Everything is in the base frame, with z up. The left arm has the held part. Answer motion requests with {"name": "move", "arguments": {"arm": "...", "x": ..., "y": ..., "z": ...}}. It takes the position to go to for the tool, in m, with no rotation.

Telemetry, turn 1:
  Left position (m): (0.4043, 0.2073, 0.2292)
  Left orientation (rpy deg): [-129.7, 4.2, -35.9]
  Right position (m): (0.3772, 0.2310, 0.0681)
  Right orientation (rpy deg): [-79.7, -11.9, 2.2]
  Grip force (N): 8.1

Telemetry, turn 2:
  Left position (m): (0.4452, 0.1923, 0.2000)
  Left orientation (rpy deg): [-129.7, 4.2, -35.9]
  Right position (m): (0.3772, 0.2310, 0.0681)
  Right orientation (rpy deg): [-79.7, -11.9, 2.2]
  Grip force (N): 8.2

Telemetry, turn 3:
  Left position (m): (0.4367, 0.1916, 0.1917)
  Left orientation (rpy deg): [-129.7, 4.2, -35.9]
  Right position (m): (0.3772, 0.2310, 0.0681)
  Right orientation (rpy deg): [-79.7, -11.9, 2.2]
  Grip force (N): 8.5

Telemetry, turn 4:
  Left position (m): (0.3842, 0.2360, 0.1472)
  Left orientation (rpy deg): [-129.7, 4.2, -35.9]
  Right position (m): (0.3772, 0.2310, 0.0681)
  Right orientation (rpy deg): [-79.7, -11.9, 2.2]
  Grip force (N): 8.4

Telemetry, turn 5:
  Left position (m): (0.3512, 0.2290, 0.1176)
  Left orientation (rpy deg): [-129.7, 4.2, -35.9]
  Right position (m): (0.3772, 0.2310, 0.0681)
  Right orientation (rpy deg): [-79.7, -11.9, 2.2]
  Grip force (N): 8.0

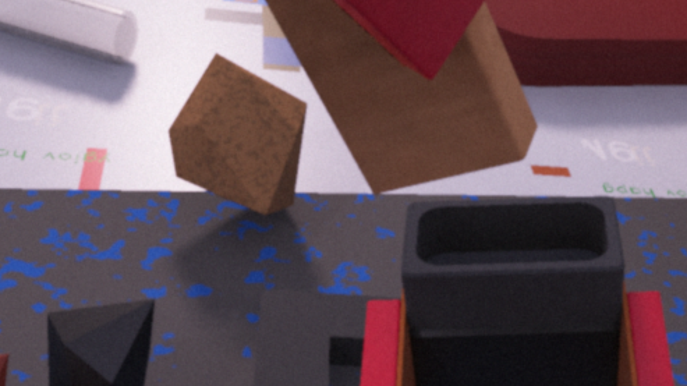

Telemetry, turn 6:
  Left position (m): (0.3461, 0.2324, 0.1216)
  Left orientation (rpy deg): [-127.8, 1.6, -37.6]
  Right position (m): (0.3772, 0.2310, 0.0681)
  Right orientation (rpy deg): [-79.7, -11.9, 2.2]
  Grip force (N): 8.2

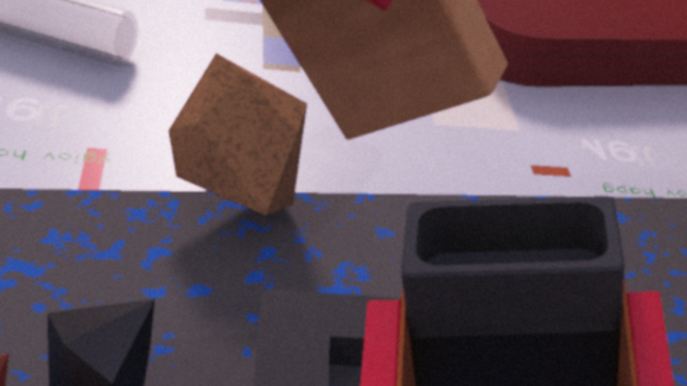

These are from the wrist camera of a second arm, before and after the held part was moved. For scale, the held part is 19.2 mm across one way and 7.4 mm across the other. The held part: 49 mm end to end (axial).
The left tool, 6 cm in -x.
{"name": "move", "arguments": {"arm": "left", "x": 0.2861, "y": 0.2324, "z": 0.1216}}
